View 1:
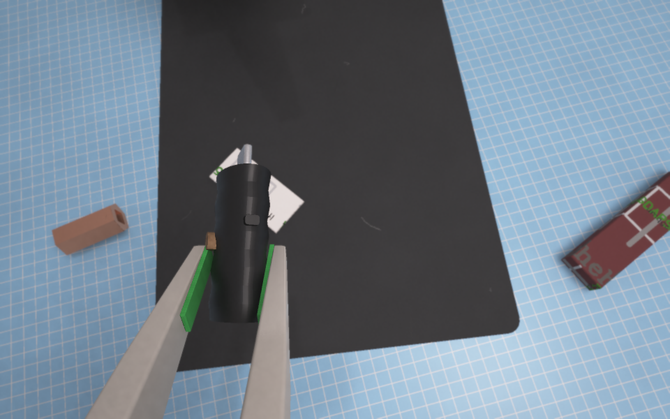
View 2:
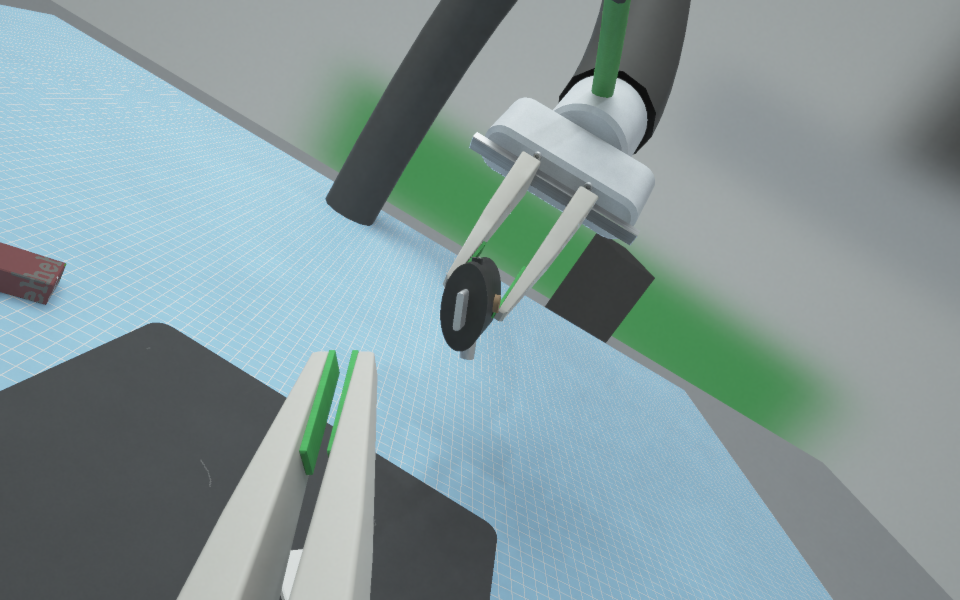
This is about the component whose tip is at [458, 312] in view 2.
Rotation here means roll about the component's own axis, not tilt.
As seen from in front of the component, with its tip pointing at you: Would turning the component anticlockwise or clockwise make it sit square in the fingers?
clockwise

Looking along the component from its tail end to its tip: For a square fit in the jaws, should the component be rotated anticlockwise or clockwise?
anticlockwise

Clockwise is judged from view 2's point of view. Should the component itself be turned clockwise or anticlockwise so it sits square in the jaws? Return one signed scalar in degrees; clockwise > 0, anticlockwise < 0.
23

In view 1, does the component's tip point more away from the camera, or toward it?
away
